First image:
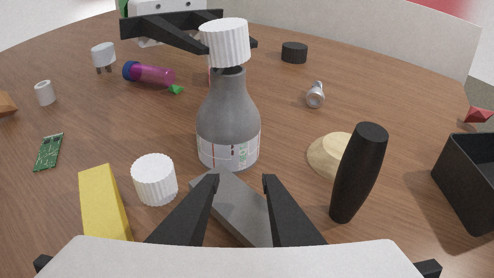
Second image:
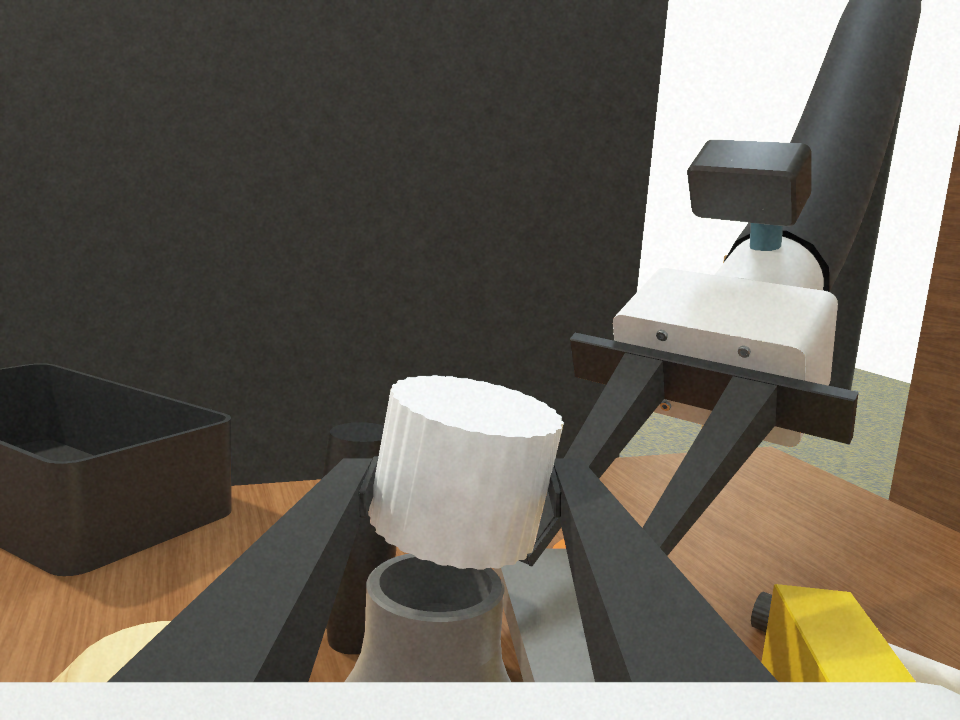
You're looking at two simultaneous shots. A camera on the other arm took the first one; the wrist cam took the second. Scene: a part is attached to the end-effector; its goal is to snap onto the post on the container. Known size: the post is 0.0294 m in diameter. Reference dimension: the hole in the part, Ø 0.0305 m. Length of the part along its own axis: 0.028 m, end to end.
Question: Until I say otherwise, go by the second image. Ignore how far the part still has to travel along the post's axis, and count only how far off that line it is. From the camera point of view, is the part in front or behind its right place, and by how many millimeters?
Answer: Behind, 4 mm
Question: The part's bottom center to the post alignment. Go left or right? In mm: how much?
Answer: Left, 3 mm
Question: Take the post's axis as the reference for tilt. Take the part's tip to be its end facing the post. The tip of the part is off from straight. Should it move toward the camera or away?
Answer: toward
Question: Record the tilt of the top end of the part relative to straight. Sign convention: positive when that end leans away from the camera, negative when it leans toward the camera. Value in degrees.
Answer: -2°
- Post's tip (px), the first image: (227, 68)
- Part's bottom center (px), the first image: (227, 57)
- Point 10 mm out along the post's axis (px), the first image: (227, 57)
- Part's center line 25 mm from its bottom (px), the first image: (223, 27)
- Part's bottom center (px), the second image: (452, 524)
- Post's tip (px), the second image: (436, 581)
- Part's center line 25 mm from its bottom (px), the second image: (475, 416)
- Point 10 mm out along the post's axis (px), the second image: (438, 538)
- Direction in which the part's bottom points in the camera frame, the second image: [-0.20, 0.95, 0.23]
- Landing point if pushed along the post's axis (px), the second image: (449, 573)
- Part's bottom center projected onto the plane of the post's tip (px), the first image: (227, 71)
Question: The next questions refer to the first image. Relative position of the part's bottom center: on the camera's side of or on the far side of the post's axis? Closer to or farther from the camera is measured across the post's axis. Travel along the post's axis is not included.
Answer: Camera's side
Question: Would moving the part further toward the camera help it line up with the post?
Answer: No
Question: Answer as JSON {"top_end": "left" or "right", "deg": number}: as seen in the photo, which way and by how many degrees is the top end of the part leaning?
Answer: {"top_end": "left", "deg": 7}
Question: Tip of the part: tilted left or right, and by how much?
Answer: Right by 7°
